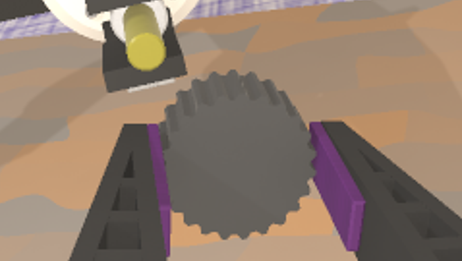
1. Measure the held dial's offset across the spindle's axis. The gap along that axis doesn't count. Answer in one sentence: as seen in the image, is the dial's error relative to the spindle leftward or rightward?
Its error is rightward.

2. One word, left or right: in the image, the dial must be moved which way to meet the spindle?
left

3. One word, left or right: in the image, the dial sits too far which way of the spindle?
right

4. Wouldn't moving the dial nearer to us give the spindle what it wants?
Yes
